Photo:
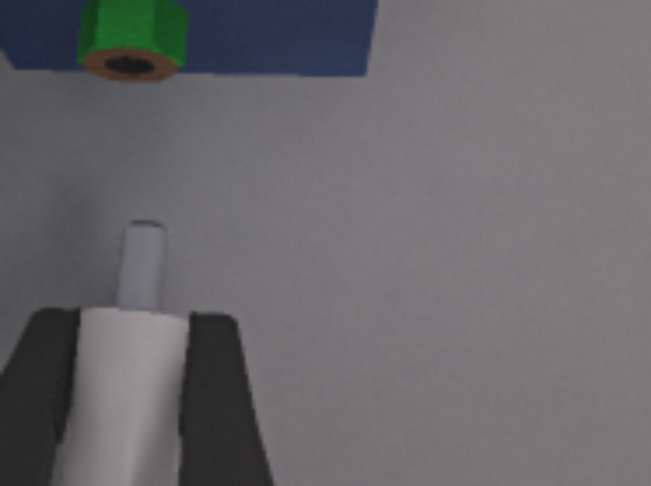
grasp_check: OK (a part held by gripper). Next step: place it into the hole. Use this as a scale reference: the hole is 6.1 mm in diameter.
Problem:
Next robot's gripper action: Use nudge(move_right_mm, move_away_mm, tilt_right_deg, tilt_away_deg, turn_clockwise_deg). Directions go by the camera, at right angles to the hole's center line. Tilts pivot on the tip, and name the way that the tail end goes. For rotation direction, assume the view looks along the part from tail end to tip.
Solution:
nudge(-3.3, 2.1, 3, 2, 0)
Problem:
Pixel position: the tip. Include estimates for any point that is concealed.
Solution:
(147, 224)
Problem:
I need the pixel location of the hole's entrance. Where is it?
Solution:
(129, 65)
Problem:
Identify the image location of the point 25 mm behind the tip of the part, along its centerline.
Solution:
(123, 444)
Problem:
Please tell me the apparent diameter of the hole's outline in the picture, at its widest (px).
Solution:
51 px
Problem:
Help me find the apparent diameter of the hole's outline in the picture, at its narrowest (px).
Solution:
18 px
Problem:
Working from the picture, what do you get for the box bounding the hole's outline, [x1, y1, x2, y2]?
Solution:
[104, 56, 155, 74]
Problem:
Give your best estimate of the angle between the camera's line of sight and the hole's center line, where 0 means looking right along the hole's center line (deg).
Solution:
69.2°
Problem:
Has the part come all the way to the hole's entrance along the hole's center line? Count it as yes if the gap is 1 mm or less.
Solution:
no
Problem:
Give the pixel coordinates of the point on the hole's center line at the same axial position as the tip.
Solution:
(117, 226)
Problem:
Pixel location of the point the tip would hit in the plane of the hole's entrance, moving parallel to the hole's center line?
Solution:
(157, 61)
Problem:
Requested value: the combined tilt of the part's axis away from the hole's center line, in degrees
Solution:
3.3°
